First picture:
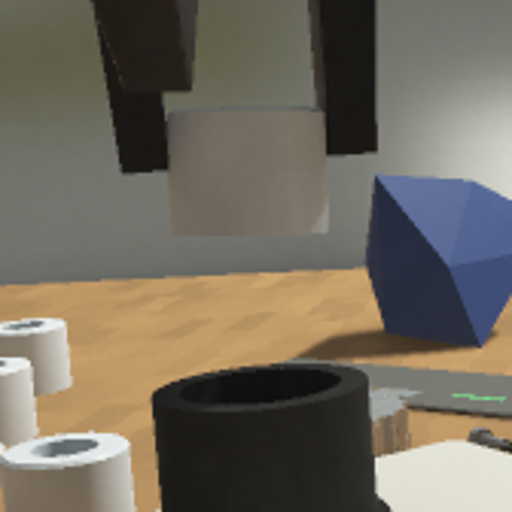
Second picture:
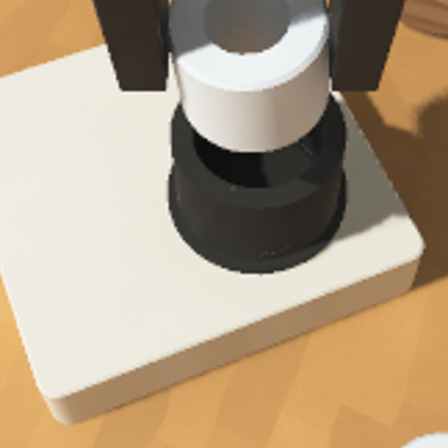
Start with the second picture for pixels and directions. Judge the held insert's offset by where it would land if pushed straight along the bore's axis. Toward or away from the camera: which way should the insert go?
Away from the camera
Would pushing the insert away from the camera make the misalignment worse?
No
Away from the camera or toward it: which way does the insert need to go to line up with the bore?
away
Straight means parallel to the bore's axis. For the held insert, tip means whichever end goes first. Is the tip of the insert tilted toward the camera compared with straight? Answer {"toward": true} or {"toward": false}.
{"toward": false}
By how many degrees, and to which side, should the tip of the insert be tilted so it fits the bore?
4° to the left
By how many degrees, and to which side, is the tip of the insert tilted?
4° to the right
